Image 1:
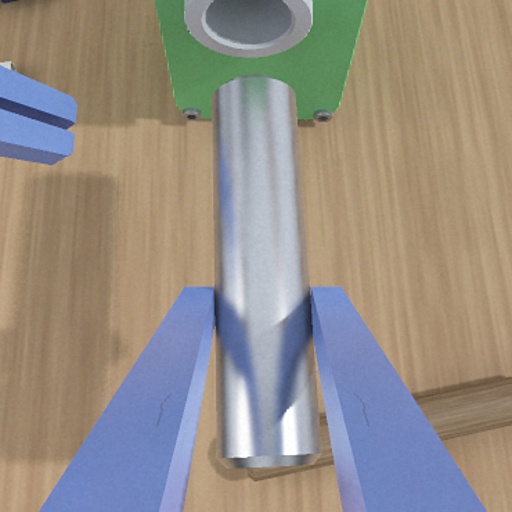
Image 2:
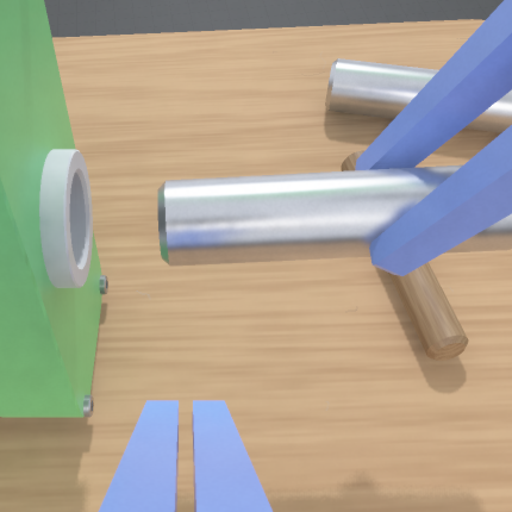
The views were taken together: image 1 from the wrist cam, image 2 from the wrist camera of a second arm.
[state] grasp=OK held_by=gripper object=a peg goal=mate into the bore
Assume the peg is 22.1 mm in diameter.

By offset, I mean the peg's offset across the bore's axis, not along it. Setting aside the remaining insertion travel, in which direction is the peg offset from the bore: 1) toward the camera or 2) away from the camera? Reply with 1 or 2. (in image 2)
2

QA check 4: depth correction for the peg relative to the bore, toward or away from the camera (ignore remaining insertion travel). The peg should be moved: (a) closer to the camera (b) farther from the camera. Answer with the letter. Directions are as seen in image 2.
a

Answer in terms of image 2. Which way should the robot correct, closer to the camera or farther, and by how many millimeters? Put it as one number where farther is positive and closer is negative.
-4 mm

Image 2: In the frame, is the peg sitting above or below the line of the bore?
Below

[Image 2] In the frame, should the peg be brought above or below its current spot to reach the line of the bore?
Above

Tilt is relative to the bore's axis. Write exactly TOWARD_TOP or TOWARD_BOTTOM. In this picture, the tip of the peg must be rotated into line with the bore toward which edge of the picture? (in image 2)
TOWARD_TOP

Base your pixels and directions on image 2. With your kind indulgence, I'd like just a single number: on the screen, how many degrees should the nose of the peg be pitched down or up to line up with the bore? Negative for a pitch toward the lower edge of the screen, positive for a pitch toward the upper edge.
+2°

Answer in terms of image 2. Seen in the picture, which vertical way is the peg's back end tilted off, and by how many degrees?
Up, 2°
